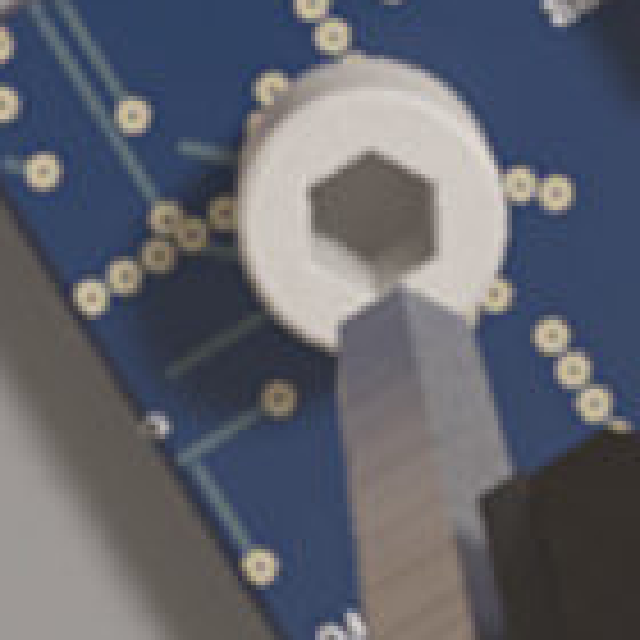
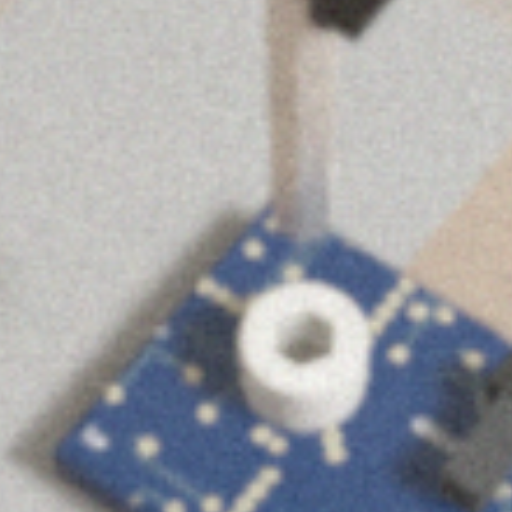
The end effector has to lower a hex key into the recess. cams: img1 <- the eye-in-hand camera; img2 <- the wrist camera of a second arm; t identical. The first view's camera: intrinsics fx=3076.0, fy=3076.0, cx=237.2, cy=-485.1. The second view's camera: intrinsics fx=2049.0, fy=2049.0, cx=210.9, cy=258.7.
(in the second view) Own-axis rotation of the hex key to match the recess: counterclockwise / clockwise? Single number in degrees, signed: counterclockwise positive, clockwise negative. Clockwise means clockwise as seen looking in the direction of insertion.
0
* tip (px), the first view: (403, 357)
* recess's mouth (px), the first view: (372, 224)
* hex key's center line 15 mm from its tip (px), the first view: (426, 480)
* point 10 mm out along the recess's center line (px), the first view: (382, 279)
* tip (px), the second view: (302, 217)
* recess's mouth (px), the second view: (303, 336)
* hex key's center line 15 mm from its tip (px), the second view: (302, 117)
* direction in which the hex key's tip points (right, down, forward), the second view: [0.04, 0.51, 0.86]
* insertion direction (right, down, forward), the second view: [0.04, 0.51, 0.86]
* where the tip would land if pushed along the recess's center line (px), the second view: (303, 339)
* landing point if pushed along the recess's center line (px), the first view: (378, 225)
